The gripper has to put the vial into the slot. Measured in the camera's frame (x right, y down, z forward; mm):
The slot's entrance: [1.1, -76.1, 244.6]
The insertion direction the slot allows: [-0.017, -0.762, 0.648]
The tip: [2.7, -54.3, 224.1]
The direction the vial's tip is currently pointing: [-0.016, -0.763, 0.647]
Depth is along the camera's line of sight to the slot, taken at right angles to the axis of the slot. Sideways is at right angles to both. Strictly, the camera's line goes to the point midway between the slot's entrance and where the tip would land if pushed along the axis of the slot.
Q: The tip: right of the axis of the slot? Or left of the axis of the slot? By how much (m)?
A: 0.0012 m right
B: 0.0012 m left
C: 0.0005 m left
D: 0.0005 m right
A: A
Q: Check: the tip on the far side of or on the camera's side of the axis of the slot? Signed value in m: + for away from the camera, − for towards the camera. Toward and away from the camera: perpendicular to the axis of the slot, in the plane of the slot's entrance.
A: -0.0014
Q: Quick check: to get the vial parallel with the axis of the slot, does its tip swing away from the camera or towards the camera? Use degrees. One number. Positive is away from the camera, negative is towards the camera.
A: 0.1
